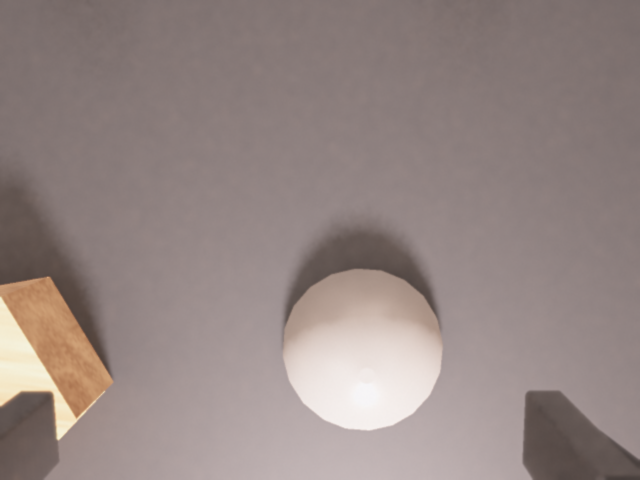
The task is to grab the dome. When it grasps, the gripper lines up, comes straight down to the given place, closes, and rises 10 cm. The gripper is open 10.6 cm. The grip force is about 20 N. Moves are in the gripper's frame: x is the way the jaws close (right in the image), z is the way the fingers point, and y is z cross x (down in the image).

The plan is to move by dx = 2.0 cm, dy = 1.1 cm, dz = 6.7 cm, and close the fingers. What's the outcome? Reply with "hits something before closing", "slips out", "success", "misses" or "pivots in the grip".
slips out

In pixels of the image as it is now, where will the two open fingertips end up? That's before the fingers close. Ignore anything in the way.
[209, 368] and [516, 368]

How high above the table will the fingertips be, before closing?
2.2 cm

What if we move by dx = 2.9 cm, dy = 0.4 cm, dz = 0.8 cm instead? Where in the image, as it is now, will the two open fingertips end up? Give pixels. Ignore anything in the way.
[194, 429] and [634, 430]

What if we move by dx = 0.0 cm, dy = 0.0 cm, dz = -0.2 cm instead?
[55, 430] and [526, 431]
